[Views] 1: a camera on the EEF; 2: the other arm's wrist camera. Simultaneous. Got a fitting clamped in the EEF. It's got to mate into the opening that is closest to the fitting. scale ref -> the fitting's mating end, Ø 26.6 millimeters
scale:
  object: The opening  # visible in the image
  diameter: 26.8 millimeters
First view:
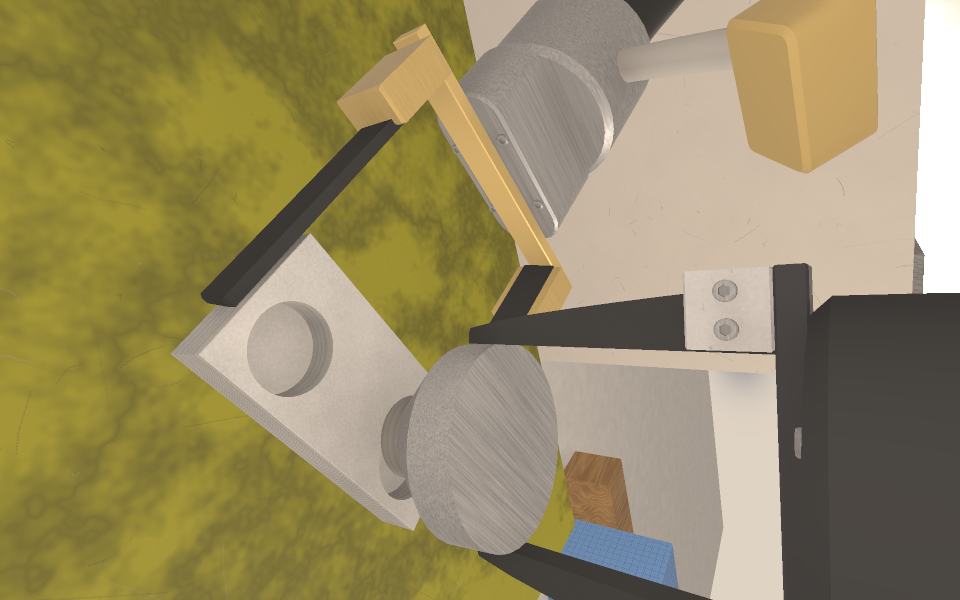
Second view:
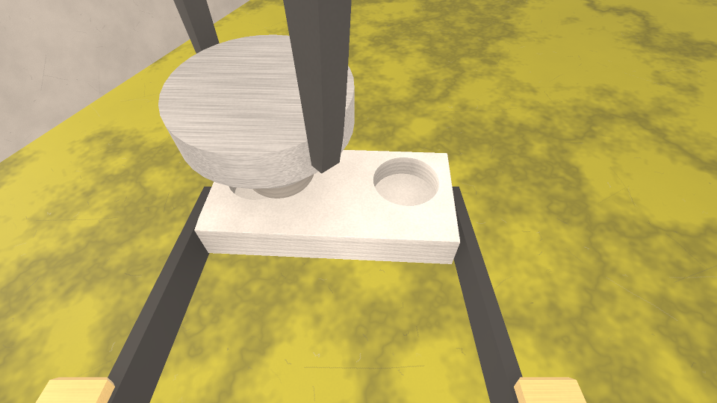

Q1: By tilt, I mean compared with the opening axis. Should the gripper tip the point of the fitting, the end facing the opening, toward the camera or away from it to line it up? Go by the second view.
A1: Toward the camera
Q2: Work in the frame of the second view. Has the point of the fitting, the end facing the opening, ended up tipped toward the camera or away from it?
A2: Away from it
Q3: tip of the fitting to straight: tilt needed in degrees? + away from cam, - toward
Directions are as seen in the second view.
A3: -3°
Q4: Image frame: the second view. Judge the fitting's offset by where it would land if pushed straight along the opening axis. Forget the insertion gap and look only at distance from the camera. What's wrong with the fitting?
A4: Too close to the camera.
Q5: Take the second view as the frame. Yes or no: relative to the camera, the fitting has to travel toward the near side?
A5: No
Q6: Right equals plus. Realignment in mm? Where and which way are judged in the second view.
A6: -8 mm
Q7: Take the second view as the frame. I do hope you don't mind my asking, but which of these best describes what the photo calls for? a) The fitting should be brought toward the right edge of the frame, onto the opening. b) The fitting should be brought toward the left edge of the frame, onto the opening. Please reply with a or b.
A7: b
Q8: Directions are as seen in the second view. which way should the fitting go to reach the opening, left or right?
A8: left
